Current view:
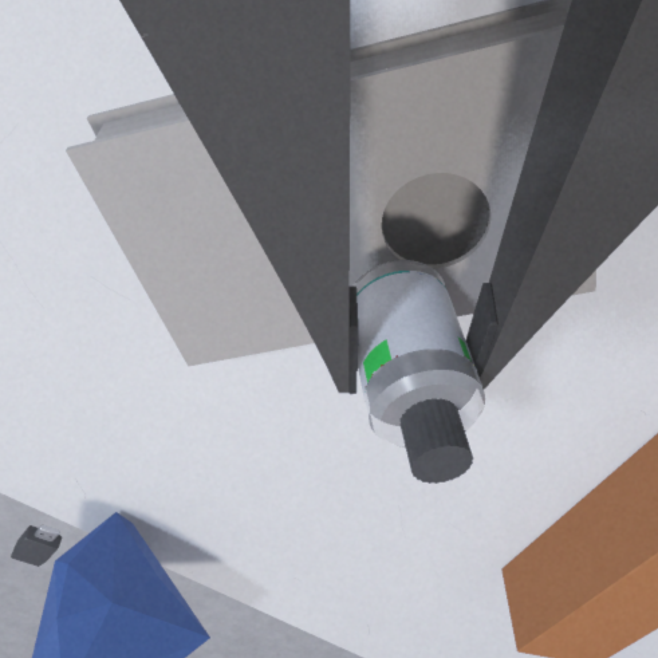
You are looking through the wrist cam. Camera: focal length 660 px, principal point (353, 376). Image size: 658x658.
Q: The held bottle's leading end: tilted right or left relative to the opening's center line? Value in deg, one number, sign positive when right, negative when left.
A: -6.6

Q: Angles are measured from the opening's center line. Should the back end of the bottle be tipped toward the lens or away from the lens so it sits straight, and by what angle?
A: Toward the lens, 3.6°

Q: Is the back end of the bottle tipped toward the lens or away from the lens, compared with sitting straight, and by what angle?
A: Away from the lens, 3.6°

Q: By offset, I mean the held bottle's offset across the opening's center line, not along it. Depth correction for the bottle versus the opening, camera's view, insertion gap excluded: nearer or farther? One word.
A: nearer

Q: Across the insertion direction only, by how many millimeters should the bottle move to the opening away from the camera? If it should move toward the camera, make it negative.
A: -15 mm
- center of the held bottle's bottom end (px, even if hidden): (395, 296)
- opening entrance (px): (435, 223)
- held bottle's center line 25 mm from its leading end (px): (415, 367)
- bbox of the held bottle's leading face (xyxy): [353, 262, 436, 327]
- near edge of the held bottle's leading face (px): (389, 263)
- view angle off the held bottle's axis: 41.5°
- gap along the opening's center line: 6 mm
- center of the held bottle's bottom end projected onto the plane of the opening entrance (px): (393, 281)
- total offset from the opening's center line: 19 mm
